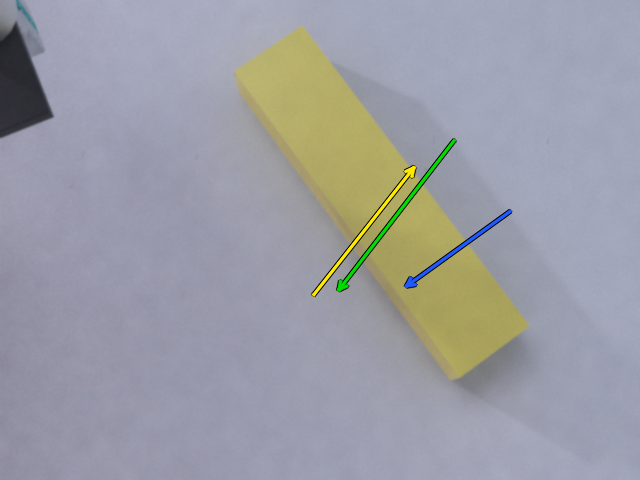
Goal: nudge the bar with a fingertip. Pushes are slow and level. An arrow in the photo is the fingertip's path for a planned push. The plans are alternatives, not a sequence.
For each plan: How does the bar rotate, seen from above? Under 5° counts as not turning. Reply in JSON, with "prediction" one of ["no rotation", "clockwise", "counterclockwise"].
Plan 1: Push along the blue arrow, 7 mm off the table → {"prediction": "clockwise"}
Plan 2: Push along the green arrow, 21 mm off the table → {"prediction": "clockwise"}
